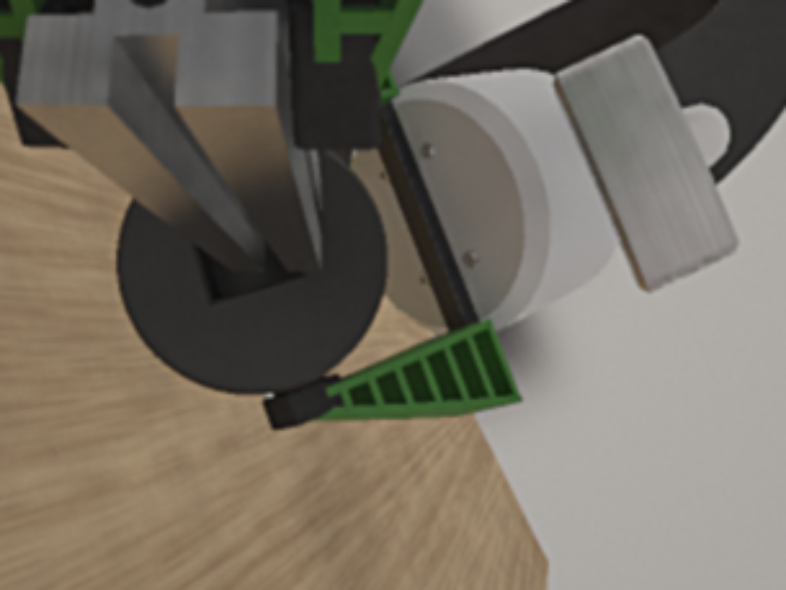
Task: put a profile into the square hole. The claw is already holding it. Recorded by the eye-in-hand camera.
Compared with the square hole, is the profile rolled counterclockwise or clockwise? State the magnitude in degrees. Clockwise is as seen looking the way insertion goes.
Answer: 18° clockwise

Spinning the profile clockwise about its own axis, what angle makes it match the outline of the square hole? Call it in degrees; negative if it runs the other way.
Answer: -18

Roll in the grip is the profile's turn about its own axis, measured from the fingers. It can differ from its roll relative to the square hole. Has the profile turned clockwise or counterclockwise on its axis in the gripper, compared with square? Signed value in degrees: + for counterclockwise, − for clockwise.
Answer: 0

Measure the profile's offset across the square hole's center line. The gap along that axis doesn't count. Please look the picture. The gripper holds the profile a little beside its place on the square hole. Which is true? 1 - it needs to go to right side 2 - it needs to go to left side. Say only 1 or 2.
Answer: 2

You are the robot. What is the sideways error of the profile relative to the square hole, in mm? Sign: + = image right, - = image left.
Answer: +8.1 mm

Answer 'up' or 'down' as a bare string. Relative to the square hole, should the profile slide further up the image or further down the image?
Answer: down

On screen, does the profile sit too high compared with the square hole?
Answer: Yes
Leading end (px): (277, 228)
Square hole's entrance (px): (242, 243)
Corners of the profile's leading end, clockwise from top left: (234, 185), (321, 185), (321, 272), (232, 271)
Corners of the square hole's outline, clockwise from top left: (187, 213), (273, 187), (300, 273), (212, 300)
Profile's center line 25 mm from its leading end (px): (267, 209)
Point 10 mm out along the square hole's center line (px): (237, 237)
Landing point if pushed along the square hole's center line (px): (278, 230)
